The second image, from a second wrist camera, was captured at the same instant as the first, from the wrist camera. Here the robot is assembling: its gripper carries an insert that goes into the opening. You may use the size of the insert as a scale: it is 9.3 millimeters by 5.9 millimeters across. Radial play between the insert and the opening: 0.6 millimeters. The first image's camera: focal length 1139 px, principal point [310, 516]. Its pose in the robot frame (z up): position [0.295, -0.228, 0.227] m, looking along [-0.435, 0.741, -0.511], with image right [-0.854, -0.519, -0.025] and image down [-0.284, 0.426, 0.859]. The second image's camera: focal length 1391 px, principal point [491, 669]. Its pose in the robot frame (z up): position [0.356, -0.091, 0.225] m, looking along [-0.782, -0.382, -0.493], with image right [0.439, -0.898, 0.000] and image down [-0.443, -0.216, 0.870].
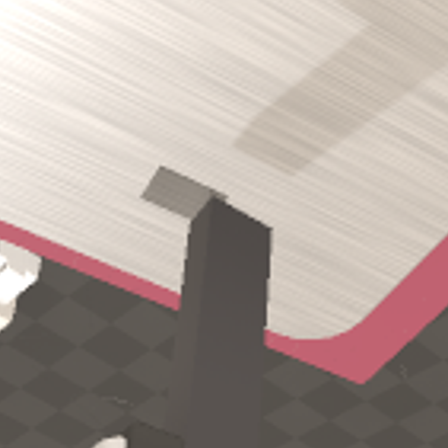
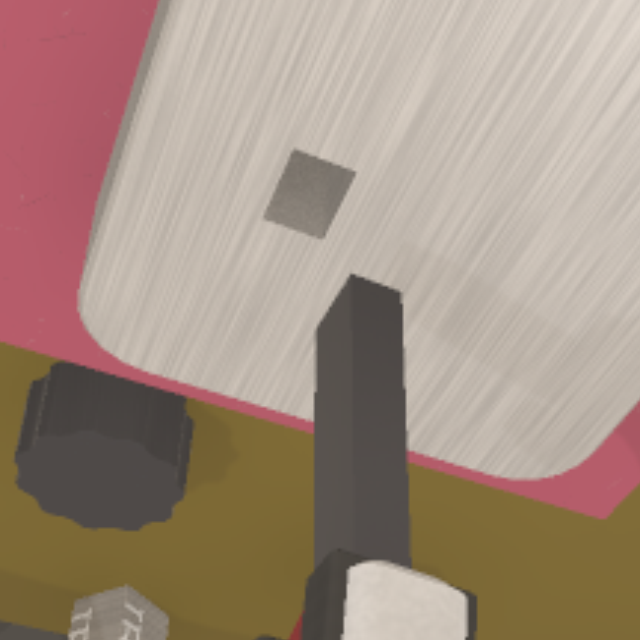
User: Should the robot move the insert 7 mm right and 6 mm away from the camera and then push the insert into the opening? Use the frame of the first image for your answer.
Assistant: Not yet. That move goes the wrong way. Swing the insert's rear end 3° away from the camera, pivoting on its leading end. Twist it 4° counterclockwise, as seen from its rear end. Move the insert 7 mm left and 6 mm away from the camera. Then push it straight in.

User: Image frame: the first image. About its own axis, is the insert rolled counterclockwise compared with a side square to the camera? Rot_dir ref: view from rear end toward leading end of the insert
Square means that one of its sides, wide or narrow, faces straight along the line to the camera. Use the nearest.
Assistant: No
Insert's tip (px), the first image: [231, 226]
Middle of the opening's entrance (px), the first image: [184, 196]
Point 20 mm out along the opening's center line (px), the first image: [171, 306]
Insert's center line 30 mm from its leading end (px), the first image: [214, 401]
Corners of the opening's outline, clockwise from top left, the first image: [160, 164], [228, 196], [206, 227], [139, 197]
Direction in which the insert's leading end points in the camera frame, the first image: [0.03, -0.83, 0.56]
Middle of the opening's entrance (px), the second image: [308, 195]
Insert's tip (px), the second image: [357, 311]
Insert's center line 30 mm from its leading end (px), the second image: [360, 536]
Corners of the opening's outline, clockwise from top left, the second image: [293, 148], [357, 172], [323, 240], [261, 218]
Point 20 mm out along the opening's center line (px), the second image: [295, 335]
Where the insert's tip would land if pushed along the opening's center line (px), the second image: [362, 245]
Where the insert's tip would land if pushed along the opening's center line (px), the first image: [235, 173]

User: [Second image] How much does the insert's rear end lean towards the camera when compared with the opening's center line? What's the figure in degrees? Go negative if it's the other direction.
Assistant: 1
